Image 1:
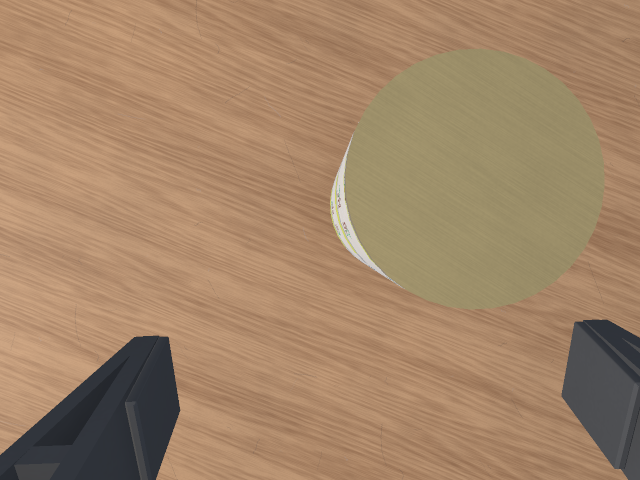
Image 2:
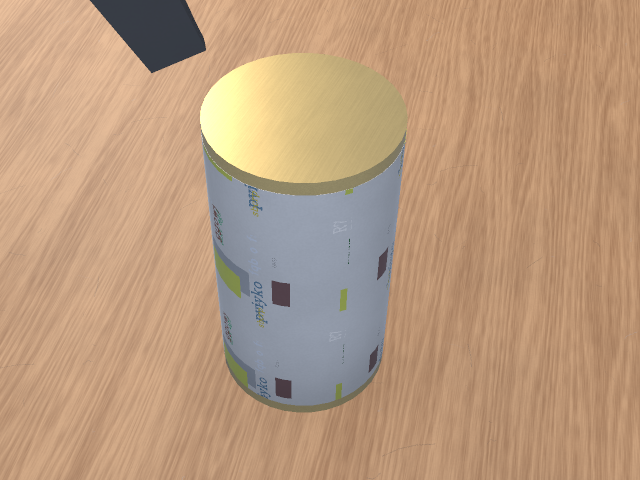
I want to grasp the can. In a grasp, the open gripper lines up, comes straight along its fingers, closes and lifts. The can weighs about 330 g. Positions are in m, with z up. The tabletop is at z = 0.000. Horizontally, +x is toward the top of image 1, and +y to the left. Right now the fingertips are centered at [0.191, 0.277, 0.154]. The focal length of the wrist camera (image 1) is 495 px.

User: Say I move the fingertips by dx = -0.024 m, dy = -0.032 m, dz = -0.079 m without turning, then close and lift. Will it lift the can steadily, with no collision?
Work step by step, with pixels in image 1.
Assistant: Open fingertips: [331, 376] and [541, 368]
Their height above the table: 0.075 m
Way in: clear.
Between the pads: nothing. They close 0.023 m to the side of it.
Answer: No.
